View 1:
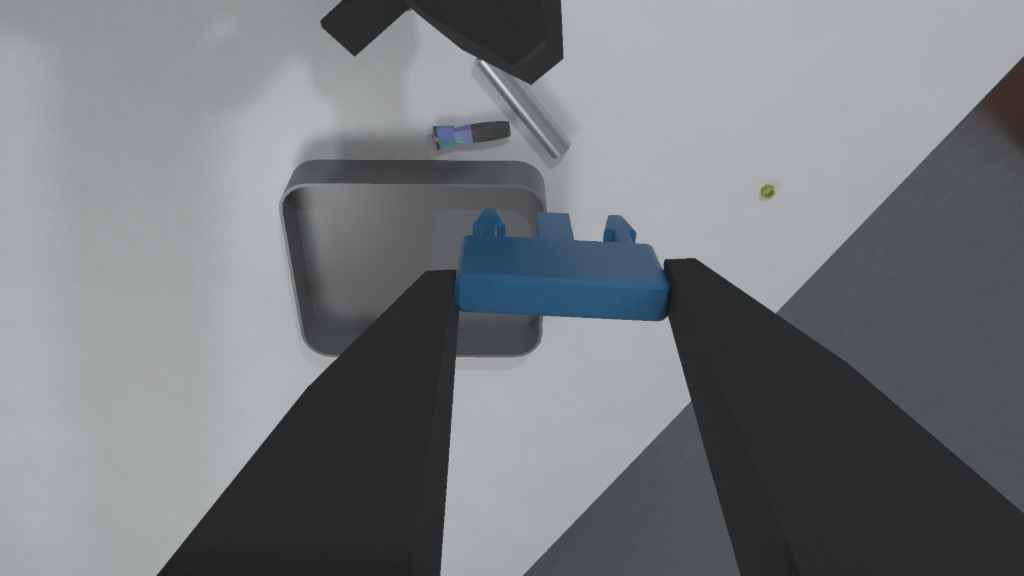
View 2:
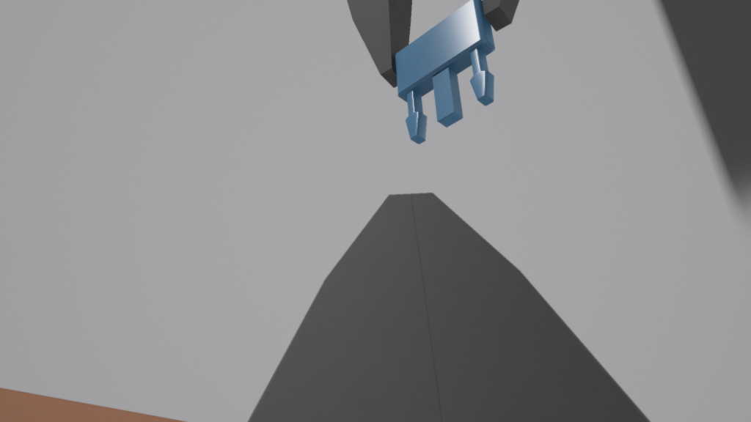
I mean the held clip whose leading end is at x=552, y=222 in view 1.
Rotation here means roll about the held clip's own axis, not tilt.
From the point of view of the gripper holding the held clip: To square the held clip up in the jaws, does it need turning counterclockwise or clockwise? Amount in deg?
6.1° counterclockwise
